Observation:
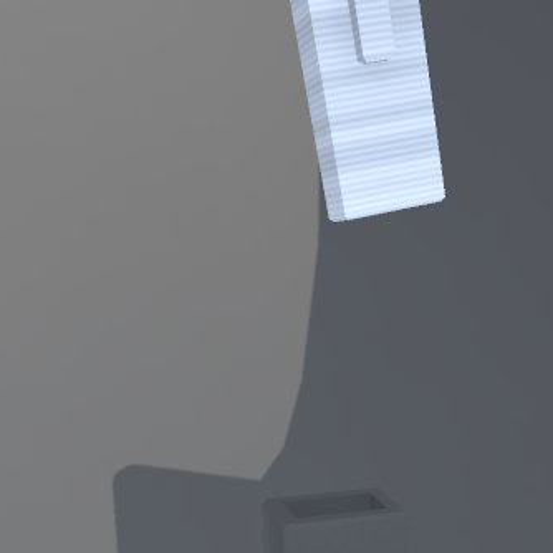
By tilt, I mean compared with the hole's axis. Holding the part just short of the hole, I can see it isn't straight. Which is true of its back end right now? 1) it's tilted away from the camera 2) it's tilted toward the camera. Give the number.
1
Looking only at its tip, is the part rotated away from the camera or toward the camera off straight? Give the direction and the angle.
Toward the camera, 2°
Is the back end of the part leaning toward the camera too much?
No
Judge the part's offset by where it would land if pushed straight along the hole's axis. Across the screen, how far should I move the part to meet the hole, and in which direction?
4.4 mm to the left
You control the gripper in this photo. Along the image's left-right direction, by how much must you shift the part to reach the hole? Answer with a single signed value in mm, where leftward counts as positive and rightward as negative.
+4.4 mm
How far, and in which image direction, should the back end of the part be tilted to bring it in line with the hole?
11° to the right
